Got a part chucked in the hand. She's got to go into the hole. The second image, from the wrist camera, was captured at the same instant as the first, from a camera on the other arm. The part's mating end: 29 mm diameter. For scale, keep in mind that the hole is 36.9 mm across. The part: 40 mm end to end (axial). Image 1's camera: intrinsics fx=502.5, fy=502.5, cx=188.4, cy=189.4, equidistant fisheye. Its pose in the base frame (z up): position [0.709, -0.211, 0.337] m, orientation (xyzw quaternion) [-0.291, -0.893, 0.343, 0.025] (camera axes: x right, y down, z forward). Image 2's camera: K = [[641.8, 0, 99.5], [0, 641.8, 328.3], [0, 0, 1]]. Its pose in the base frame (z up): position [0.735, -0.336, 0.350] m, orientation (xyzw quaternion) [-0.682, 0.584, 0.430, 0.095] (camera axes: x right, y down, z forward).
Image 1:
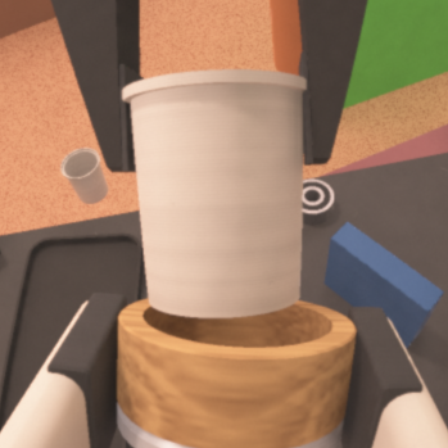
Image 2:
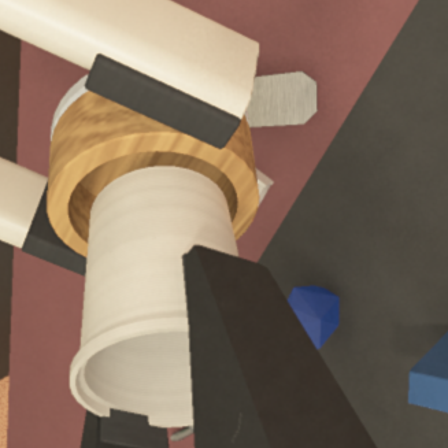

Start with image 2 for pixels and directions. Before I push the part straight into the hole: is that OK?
Not yet. Tilt the part's back end 5° further from the camera, pivoting on its leading end. Then slide it straight in.
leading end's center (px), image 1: (224, 297)
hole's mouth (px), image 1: (237, 317)
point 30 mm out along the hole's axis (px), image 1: (246, 162)
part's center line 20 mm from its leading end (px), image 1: (220, 193)
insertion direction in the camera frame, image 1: [-0.05, 1.00, 0.01]
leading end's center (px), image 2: (158, 218)
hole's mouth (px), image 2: (152, 212)
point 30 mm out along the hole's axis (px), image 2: (156, 332)
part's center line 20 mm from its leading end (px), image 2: (163, 294)
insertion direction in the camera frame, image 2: [0.01, -0.88, 0.48]
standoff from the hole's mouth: 0.4 cm
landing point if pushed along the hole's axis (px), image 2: (157, 204)
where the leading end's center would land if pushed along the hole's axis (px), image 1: (223, 316)

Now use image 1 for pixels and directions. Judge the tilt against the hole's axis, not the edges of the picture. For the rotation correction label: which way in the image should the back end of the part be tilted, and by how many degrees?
Right, 5°

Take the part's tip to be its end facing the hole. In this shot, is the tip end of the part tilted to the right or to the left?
It's tilted to the right.

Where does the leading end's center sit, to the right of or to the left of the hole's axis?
left

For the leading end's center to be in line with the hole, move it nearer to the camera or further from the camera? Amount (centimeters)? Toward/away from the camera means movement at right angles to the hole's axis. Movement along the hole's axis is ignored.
0.0 cm
